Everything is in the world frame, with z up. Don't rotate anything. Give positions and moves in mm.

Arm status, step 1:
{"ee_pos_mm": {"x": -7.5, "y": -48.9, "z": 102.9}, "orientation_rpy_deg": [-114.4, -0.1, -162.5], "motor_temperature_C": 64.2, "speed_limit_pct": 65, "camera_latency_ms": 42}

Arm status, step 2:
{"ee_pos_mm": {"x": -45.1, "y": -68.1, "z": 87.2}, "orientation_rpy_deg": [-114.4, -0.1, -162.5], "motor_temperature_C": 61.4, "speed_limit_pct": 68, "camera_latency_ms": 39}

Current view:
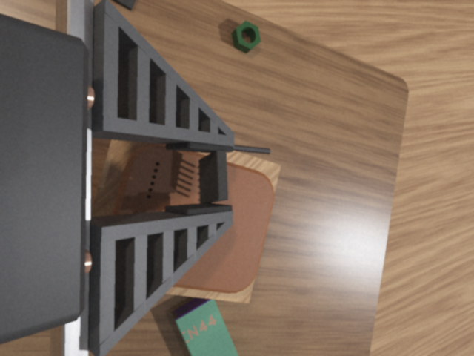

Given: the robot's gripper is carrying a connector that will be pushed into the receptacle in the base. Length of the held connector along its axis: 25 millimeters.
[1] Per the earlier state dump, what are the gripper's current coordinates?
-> {"x": -45.1, "y": -68.1, "z": 87.2}

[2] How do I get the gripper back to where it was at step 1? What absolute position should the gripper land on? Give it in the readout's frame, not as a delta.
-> {"x": -7.5, "y": -48.9, "z": 102.9}
